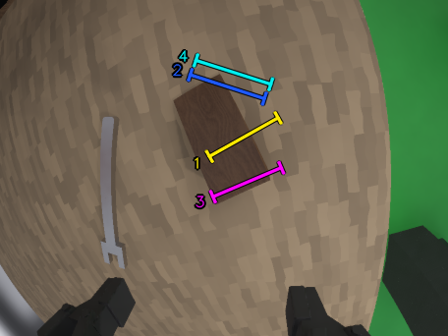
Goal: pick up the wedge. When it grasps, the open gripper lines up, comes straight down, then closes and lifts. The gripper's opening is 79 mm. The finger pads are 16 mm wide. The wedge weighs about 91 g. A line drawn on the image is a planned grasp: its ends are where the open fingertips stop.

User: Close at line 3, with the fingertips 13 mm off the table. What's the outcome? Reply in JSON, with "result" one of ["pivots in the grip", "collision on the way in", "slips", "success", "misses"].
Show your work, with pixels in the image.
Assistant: Open fingertips: (212, 196) and (281, 167)
Way in: clear.
The fingers overlap it by 31 mm from their tips.
Width at the pads: 55 mm
Once gripped, the pads press on it head-on.
Weight: about 91 g
Center of mass: (226, 148), 39 mm horizontally from the middle of where it's gripped
The pads can hold that.
Answer: {"result": "success"}
